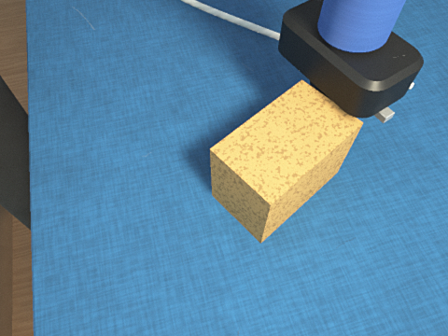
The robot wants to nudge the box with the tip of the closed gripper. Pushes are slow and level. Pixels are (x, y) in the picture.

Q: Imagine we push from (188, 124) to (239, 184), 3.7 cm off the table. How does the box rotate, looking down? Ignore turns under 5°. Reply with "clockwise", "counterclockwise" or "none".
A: counterclockwise
